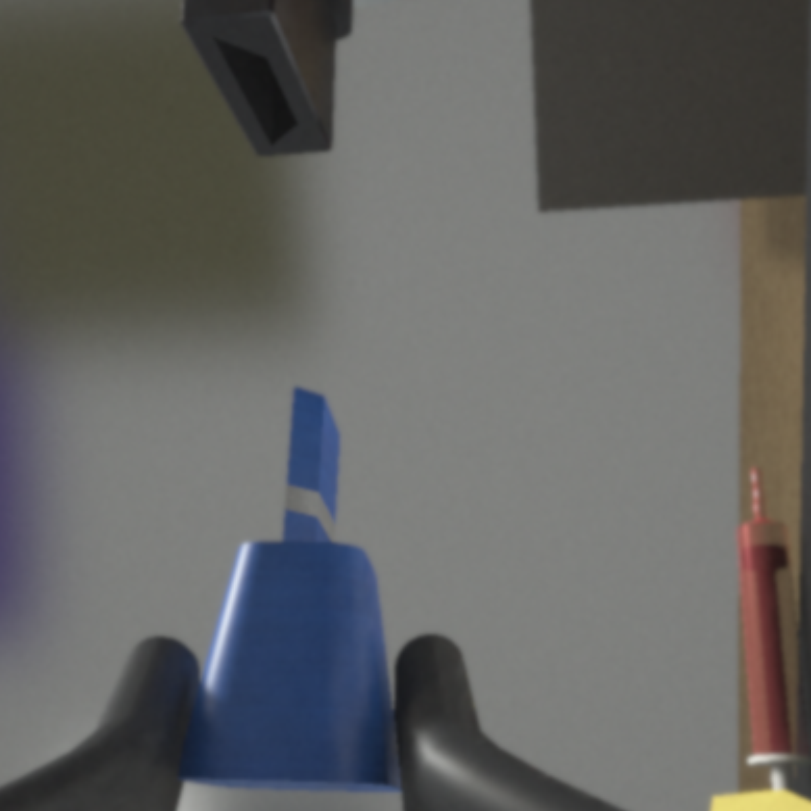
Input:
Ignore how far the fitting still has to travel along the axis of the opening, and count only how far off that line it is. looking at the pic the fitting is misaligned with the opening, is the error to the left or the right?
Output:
to the right
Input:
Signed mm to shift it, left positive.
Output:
8 mm
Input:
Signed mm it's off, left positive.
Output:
-8 mm
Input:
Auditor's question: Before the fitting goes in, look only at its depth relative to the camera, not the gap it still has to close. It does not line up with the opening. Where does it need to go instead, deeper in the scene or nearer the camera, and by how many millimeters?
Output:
Nearer the camera, 6 mm
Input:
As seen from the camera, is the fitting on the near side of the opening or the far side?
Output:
far
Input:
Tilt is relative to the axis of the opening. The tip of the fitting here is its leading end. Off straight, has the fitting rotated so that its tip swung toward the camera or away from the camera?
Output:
Away from the camera
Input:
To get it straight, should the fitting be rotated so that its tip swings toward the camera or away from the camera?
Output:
Toward the camera
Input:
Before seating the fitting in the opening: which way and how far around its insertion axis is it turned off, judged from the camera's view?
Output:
clockwise 5°
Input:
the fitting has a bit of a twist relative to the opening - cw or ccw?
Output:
cw
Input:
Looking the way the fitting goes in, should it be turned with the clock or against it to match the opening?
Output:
Against it
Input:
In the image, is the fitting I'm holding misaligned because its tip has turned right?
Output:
Yes
